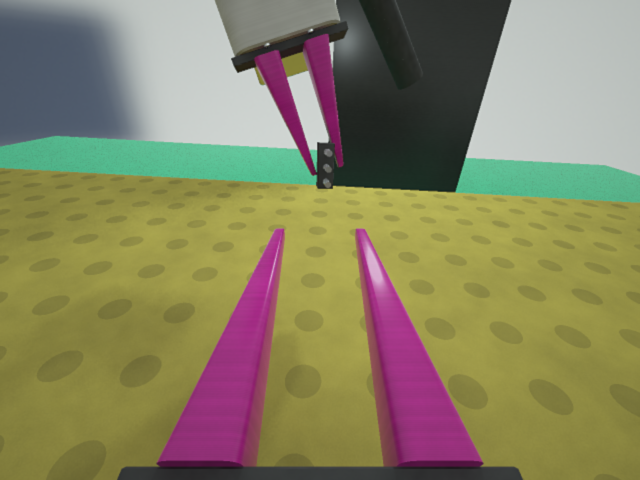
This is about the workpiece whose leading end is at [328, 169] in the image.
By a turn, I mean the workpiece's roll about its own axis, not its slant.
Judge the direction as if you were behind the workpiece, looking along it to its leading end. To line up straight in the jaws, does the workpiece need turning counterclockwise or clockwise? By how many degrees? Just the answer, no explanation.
Clockwise, 19°
